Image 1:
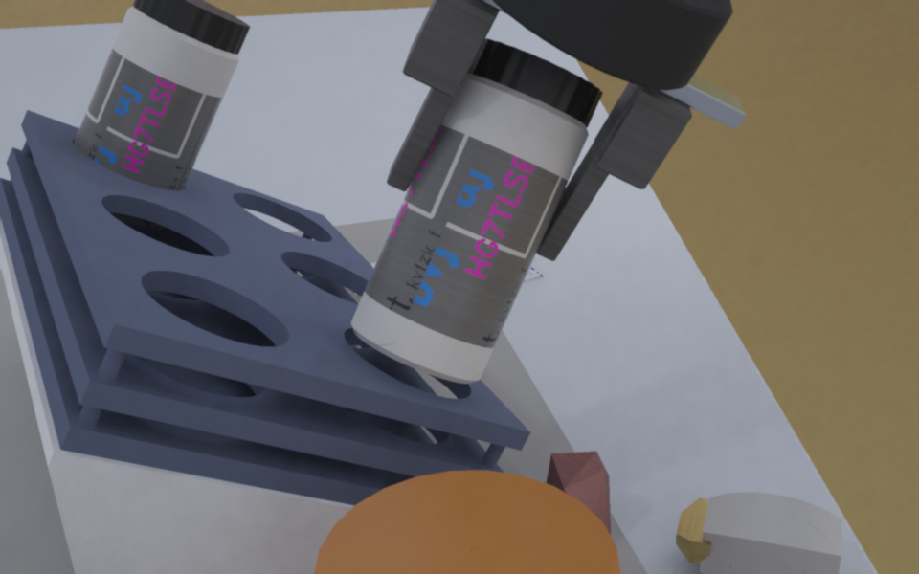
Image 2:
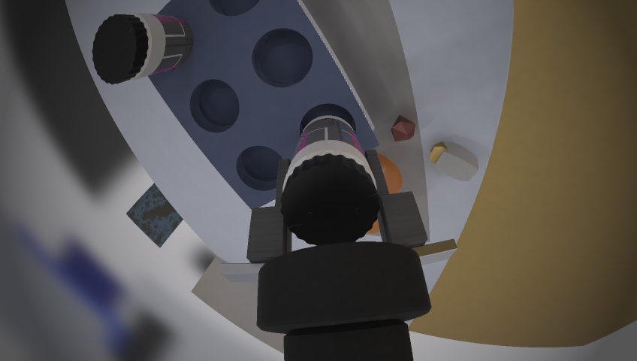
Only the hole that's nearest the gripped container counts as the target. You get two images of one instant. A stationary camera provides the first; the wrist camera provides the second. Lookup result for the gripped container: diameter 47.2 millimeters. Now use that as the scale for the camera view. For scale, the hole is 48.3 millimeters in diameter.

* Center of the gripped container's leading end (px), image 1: (413, 355)
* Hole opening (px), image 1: (408, 362)
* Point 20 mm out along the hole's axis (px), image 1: (433, 311)
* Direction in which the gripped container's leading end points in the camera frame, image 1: [-0.40, 0.91, 0.10]
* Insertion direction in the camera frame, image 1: [-0.44, 0.88, 0.20]
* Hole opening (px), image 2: (327, 130)
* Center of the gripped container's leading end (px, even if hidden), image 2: (328, 142)
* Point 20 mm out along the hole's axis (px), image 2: (329, 139)
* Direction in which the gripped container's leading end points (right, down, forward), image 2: [0.00, -0.40, 0.92]
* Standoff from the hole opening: 5.3 mm
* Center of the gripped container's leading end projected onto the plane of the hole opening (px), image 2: (328, 140)
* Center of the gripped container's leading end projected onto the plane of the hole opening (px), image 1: (406, 369)
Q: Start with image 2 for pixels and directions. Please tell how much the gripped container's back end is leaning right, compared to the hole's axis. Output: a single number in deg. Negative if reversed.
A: -2
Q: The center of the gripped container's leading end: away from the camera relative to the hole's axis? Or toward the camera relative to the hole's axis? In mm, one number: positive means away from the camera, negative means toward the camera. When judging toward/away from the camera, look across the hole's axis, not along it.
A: 8.3
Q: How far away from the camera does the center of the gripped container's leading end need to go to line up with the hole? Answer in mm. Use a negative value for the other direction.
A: -8.3
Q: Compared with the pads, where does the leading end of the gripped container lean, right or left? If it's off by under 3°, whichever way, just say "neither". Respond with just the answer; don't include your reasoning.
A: neither
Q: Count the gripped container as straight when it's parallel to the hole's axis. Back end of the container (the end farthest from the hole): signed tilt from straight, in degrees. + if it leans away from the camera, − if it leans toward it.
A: -6°
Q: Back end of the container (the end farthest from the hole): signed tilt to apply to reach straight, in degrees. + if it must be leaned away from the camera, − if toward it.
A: 6°
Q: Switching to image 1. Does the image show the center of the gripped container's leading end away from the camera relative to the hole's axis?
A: No
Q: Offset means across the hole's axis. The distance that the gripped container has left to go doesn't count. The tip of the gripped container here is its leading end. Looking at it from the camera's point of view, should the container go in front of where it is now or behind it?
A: behind
